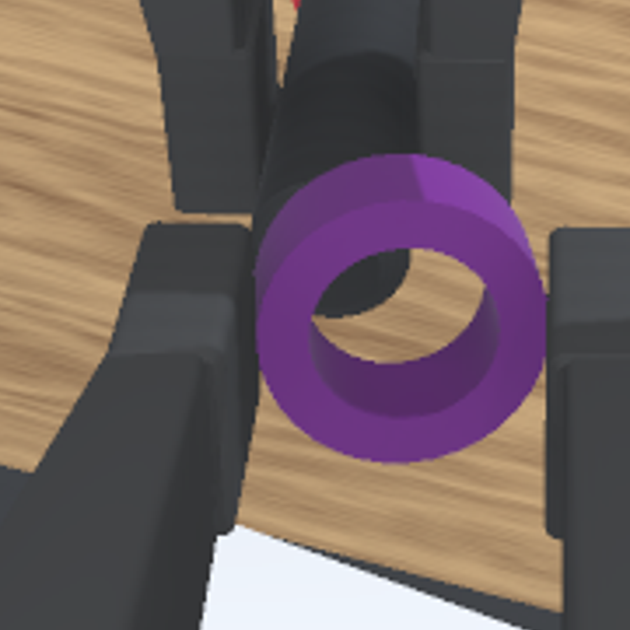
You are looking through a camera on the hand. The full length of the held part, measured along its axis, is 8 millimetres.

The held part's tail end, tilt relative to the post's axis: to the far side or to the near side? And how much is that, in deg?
9 degrees to the near side

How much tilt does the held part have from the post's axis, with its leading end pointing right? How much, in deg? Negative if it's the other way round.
-7

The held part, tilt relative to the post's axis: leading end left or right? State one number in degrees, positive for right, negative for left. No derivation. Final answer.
-7

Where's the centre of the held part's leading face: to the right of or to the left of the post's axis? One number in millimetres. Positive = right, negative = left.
4.5

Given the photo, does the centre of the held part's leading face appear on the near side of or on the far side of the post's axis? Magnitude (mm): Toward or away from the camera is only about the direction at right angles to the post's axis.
2.7 mm to the near side

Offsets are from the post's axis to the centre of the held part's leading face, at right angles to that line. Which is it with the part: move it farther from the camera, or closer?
Move it farther from the camera, 2.7 mm.
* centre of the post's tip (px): [326, 266]
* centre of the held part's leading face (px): [394, 281]
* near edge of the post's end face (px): [332, 222]
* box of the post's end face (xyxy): [274, 222, 378, 309]
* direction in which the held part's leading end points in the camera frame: [-0.14, -0.39, 0.91]
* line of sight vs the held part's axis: 26 degrees
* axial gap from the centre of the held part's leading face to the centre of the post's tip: 4.8 mm
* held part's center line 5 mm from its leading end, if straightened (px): [389, 326]
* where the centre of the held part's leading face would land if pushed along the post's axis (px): [398, 241]
